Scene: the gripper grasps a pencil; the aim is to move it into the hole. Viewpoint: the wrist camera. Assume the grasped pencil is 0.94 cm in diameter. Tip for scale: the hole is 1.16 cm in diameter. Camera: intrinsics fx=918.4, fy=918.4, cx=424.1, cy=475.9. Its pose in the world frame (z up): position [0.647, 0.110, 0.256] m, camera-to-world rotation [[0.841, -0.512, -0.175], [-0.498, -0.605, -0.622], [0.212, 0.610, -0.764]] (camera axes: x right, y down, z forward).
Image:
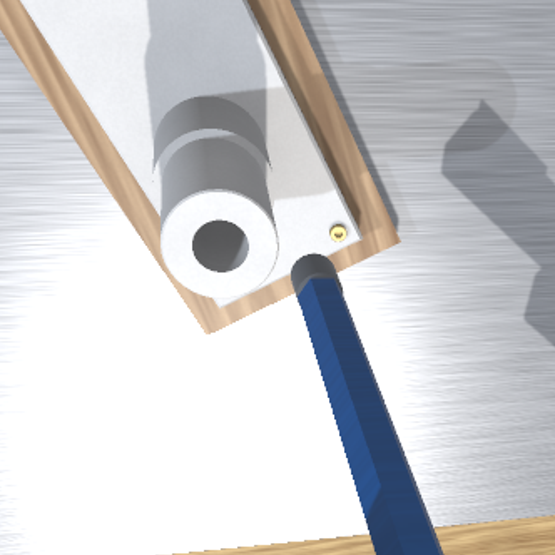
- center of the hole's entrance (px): (220, 246)
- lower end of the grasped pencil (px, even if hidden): (312, 272)
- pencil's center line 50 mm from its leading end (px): (358, 406)
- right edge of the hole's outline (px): (248, 242)
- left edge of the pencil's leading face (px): (294, 275)
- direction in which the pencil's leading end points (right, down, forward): [-0.25, -0.61, 0.75]
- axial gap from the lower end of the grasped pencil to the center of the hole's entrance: 9.2 mm
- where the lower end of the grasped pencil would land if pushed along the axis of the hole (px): (307, 253)

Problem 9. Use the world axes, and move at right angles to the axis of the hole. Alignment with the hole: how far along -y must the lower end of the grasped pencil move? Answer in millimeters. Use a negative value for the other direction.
-12.0

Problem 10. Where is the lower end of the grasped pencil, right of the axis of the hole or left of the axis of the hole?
right

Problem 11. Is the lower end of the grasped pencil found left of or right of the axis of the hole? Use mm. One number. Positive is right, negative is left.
17.6

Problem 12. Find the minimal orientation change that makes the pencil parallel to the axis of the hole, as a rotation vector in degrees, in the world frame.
[-1, -1, 0]

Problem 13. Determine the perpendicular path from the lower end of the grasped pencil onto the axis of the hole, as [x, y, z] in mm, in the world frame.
[-13.7, 12.0, 0.0]

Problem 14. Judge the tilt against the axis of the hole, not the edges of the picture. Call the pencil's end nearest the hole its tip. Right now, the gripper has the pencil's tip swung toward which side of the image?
Left

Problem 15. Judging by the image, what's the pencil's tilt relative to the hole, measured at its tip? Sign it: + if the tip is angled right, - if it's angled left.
-2°

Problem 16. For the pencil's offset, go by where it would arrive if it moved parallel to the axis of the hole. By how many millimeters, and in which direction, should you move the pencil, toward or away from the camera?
4.5 mm toward the camera

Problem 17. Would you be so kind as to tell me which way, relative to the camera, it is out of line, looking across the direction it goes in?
Away from the camera

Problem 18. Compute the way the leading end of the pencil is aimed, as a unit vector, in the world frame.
[-0.03, 0.02, -1.00]

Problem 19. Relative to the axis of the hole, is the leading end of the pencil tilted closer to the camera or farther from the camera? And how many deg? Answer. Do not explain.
closer, 1°
